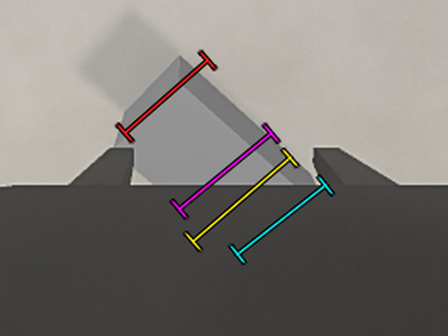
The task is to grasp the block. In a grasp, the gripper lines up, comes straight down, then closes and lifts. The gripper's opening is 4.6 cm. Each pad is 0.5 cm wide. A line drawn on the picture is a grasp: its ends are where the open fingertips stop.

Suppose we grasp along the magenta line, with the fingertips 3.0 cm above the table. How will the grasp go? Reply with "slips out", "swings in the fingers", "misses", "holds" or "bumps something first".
holds
